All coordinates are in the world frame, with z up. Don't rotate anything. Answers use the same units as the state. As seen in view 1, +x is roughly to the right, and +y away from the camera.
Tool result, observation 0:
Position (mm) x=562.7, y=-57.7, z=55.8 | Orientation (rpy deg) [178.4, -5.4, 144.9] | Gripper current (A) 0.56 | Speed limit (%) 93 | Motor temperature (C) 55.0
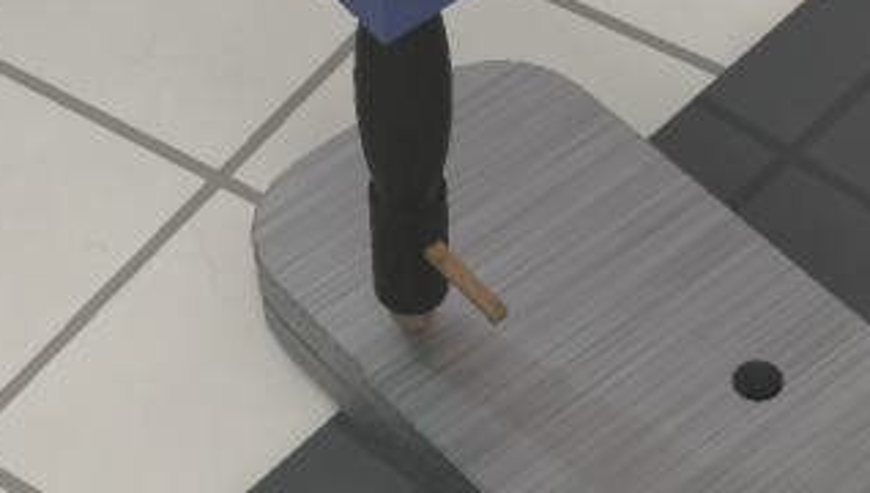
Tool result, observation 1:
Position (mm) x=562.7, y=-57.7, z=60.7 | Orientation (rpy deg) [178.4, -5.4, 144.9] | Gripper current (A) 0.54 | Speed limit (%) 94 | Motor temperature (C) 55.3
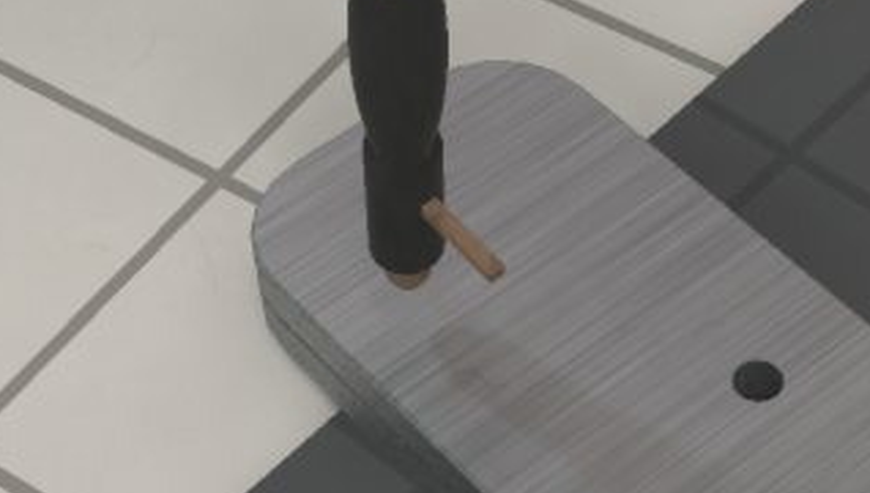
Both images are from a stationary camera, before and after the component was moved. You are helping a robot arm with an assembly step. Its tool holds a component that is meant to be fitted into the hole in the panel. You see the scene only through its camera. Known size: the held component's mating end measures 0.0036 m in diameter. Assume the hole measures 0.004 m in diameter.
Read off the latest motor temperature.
55.3 C

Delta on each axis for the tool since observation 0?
x=0.0, y=0.0, z=4.9
